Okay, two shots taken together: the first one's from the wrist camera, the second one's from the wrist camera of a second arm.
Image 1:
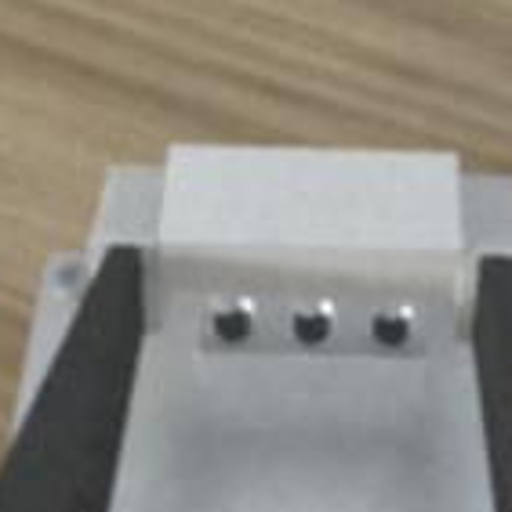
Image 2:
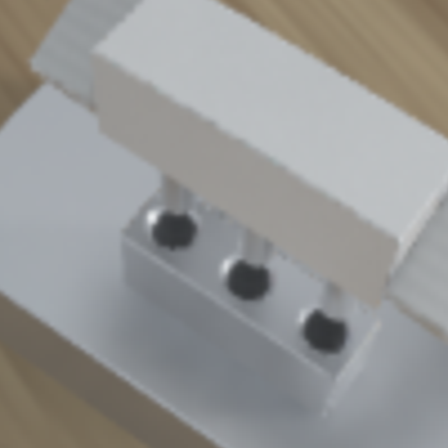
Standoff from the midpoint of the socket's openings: 8.5 mm
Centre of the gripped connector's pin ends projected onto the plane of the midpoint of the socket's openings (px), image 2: (252, 278)
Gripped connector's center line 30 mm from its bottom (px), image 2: (275, 113)

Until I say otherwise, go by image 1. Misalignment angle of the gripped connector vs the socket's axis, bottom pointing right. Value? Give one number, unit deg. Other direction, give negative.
0
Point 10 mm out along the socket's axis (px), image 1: (312, 295)
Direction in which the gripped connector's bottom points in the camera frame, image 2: [0.01, 0.34, 0.94]
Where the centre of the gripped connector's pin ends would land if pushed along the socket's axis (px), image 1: (307, 323)

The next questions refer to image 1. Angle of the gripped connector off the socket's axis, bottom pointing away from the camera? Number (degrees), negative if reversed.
0
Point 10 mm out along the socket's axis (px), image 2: (253, 240)

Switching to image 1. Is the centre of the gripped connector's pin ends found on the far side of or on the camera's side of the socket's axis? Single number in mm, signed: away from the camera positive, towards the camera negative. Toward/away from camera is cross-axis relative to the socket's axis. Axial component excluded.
0.0
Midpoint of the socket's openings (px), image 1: (311, 322)
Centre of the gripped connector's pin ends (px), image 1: (308, 300)
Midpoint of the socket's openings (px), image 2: (249, 276)
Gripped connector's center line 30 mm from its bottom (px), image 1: (312, 205)
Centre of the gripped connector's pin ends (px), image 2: (257, 248)
